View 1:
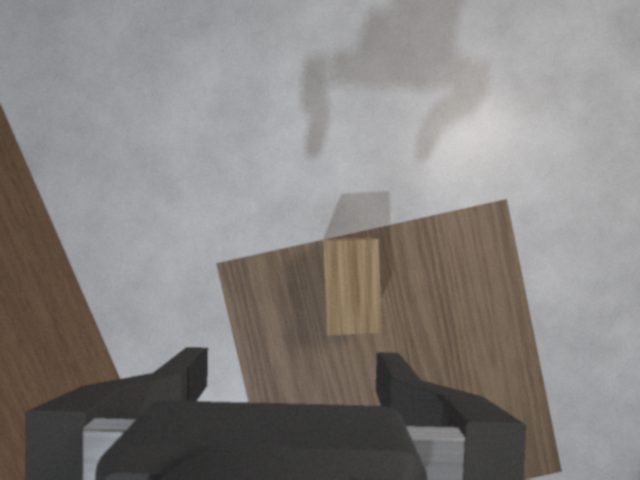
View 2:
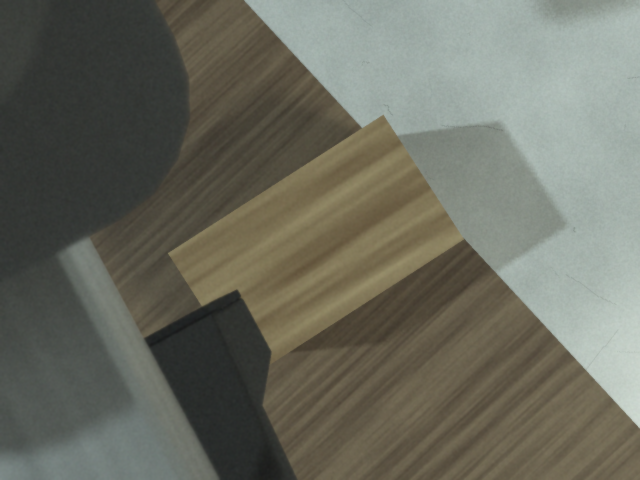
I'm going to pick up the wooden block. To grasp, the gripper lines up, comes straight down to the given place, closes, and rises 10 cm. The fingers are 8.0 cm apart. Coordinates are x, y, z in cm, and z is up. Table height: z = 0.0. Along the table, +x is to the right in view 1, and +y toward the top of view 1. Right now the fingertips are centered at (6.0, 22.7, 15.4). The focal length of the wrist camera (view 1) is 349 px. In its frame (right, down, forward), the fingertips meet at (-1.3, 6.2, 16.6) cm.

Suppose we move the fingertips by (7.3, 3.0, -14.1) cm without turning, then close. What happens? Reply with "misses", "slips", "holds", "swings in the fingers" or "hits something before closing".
hits something before closing

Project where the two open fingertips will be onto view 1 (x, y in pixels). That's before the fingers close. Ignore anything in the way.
(340, 269) and (431, 272)
